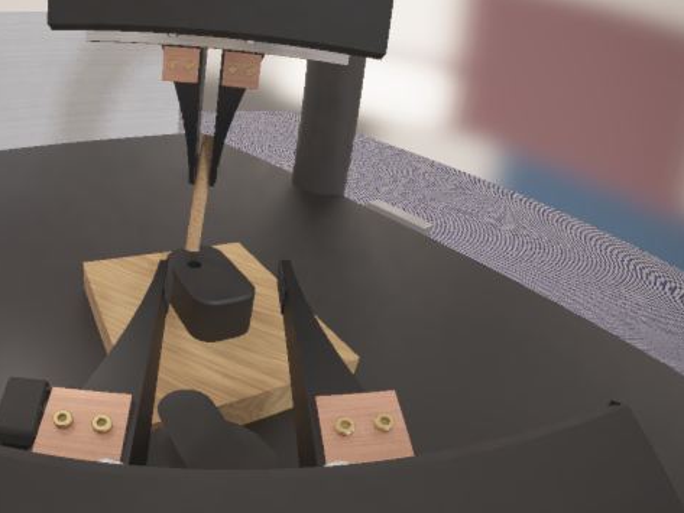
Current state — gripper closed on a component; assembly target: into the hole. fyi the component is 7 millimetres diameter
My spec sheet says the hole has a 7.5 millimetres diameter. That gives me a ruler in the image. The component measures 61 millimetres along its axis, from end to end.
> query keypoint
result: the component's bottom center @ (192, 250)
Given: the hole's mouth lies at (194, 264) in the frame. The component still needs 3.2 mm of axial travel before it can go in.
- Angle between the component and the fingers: 20°
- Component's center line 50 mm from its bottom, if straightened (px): (199, 159)
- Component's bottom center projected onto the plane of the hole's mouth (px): (191, 255)
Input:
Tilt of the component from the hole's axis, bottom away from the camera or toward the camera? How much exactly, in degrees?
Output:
Toward, 18°
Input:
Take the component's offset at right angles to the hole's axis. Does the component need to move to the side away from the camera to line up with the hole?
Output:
No
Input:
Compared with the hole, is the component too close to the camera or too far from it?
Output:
Too far
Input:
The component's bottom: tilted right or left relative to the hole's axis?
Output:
Left
